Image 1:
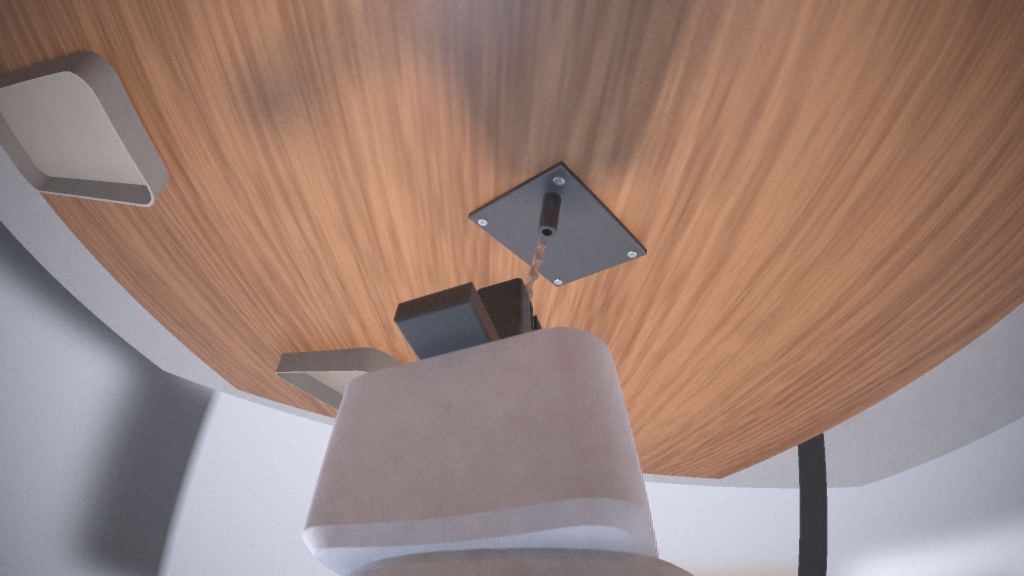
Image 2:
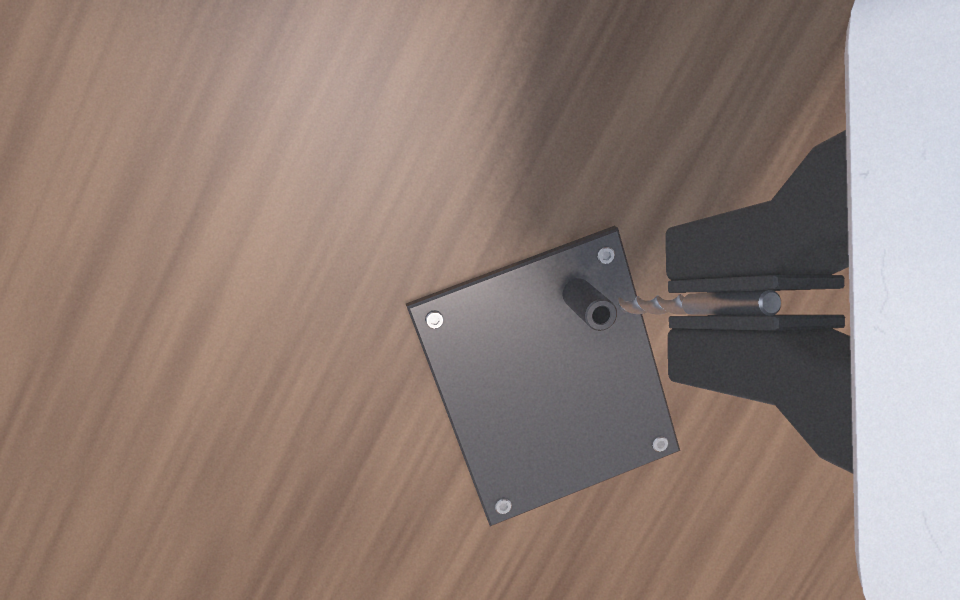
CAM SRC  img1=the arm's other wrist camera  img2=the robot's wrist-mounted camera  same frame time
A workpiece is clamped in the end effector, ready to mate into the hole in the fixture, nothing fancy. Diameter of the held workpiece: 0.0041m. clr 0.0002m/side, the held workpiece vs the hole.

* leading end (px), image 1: (544, 241)
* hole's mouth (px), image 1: (547, 232)
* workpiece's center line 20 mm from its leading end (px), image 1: (534, 271)
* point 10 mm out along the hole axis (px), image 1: (544, 251)
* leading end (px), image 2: (622, 305)
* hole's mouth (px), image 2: (601, 315)
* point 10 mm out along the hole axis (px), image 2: (615, 328)
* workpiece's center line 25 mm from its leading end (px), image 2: (671, 304)
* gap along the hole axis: 9.0 mm
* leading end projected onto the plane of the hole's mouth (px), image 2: (609, 294)
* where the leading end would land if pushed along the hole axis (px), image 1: (546, 224)
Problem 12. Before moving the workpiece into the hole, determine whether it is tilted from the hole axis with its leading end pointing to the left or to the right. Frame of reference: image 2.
left
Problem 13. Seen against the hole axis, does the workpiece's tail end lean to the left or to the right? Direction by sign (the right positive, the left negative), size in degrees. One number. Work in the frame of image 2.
3
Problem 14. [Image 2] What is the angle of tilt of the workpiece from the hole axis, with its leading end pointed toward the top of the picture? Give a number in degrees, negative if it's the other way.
-16
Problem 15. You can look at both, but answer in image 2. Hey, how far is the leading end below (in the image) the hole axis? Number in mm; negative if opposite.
-5.0
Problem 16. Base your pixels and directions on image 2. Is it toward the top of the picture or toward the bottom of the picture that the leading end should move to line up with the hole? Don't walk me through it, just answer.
down
